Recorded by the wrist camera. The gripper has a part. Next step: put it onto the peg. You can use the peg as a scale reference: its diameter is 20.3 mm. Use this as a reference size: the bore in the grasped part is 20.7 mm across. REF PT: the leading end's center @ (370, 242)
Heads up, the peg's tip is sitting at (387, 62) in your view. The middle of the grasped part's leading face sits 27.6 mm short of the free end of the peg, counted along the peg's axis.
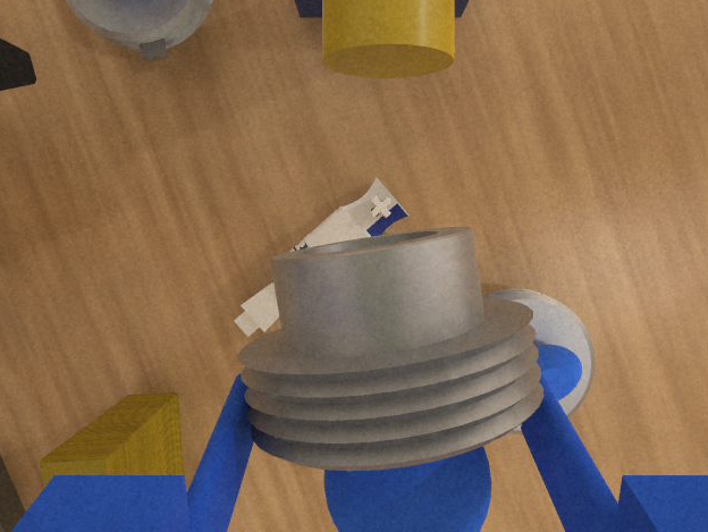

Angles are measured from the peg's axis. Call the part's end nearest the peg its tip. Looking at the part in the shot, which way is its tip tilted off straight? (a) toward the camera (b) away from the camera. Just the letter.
a
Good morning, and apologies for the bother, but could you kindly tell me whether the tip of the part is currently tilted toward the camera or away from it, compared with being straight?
Toward
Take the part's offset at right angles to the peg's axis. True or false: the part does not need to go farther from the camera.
False
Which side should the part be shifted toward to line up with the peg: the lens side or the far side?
the far side
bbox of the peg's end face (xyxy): [322, 44, 453, 78]
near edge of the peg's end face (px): (388, 43)
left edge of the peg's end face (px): (322, 63)
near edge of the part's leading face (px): (369, 249)
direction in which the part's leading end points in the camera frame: [-0.15, -0.98, -0.09]
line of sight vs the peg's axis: 76°
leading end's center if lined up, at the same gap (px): (387, 240)
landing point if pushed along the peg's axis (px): (370, 54)
